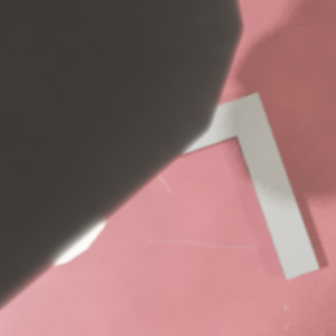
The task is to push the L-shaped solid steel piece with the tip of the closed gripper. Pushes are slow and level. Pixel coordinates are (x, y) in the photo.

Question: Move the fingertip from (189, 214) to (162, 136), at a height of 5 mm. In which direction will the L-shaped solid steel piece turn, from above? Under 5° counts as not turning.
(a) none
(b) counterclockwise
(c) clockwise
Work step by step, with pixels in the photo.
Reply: In the photo, it goes mostly up.
The center of mass is at (244, 168).
The push's line passes left of the center of mass.
Pushing up, left of the center of mass, turns it clockwise.
Answer: c
